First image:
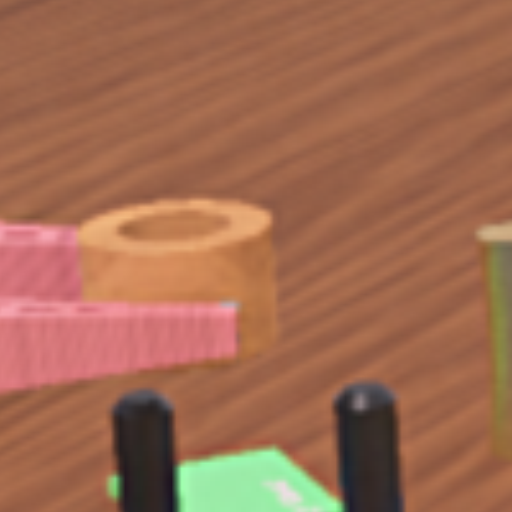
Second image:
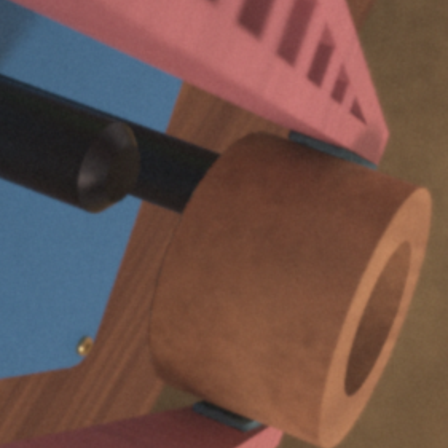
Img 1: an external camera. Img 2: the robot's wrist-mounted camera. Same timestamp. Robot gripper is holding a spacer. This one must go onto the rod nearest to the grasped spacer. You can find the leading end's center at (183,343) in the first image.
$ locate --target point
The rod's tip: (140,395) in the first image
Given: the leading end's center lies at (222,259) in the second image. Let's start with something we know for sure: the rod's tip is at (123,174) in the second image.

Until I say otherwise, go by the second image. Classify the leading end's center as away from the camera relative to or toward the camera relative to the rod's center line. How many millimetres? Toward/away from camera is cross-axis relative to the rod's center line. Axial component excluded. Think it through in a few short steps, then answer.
The second image: leading end at (222,259), rod at (123,174)
The first image: leading end at (183,343), rod at (140,395)
Let g be the gap along the axis, d the offset away from the second image's camera, and s the offset downward in the second image
s ≈ 5.2 mm
In the second image it looks 14.0 mm out along the axis: 0.89 g + 0.46 d - 0.01 s = 14.0
In the first image it looks 7.9 mm across the axis (right is positive): 0.97 d - 0.24 s = 7.9
Solving: g = 10.9 mm, d = 9.4 mm
Answer: away, 9.4 mm
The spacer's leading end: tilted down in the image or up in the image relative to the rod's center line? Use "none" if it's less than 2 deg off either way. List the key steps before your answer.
Leading end at (222,259)
20 mm back along its center line: (374,317)
If it were straight, that would be at (373,317)
The difference has a component of 0.2 px up in the image
At about 8.52 px/mm, that's 0.2 / 8.52 = 0.0 mm
Its back end leans asin(0.0 / 20) = 0° that way
Answer: none
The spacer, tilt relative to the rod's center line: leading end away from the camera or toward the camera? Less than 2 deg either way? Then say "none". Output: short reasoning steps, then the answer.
If it were straight, the spacer would be seen about 69° from end-on
It's seen about 69° from end-on
Its back end leans 69 - 69 = 0°
Answer: none
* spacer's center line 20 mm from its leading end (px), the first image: (174,229)
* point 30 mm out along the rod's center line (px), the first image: (126,227)
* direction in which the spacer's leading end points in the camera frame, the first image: [0.09, 0.96, 0.28]
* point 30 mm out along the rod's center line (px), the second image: (366,264)
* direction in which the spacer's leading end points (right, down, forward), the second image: [-0.93, -0.34, 0.15]
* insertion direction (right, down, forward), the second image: [-0.93, -0.34, 0.15]
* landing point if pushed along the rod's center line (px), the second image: (142,228)
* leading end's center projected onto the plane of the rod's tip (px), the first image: (188,404)
